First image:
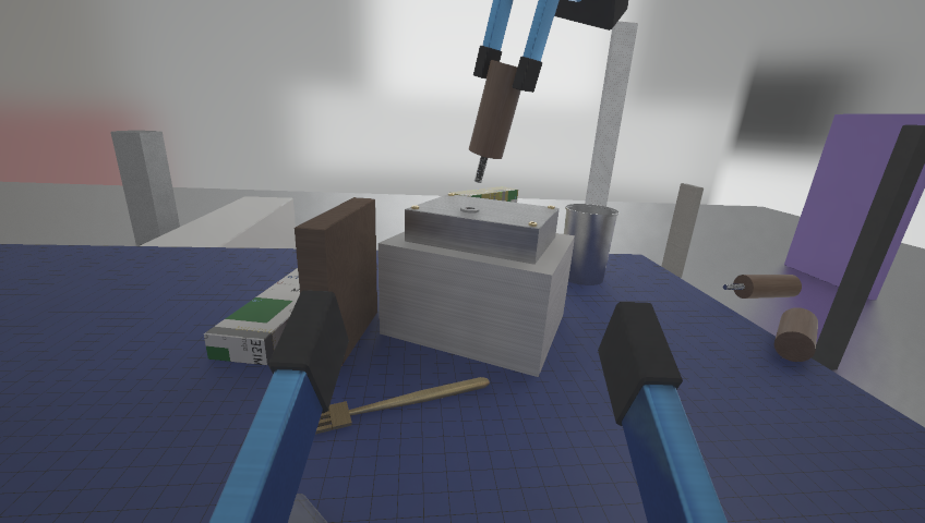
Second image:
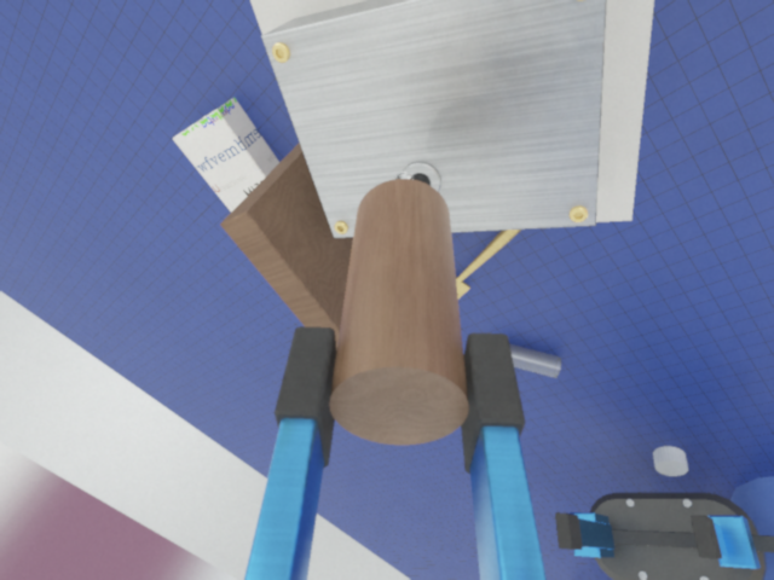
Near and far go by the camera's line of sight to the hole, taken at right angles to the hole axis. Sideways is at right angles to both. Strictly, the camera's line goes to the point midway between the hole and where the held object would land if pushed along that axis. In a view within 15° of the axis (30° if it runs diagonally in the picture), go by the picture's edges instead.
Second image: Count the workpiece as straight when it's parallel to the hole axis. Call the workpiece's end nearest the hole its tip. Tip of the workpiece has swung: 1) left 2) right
1
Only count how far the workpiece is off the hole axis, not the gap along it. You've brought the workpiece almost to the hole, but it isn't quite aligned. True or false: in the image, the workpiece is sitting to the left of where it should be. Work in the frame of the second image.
True
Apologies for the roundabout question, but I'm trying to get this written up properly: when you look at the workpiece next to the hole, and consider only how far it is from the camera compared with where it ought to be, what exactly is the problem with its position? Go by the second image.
It's too close to the camera
